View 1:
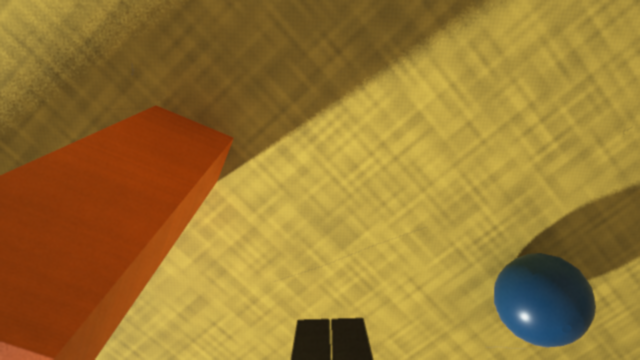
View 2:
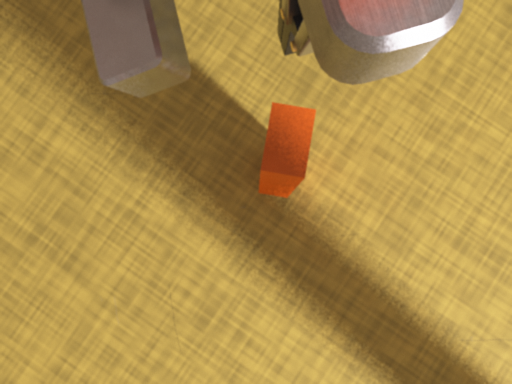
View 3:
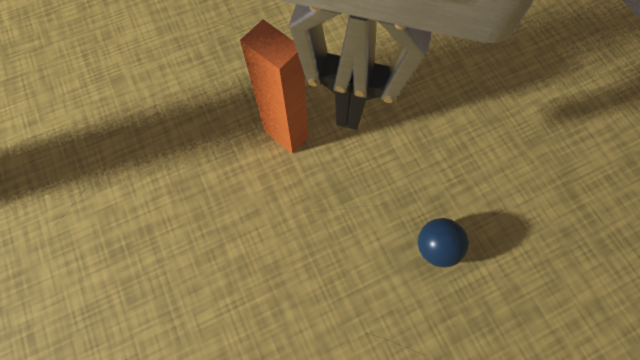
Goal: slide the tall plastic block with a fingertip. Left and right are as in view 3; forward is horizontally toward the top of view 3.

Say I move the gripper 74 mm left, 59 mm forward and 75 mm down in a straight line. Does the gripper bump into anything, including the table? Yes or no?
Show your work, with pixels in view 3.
Path of the gripper's tip: (349, 117) to (255, 99)
Height above the table: 94 mm to 18 mm
After 24 mm, a finger hits the tall plastic block at (292, 56).
Answer: Yes
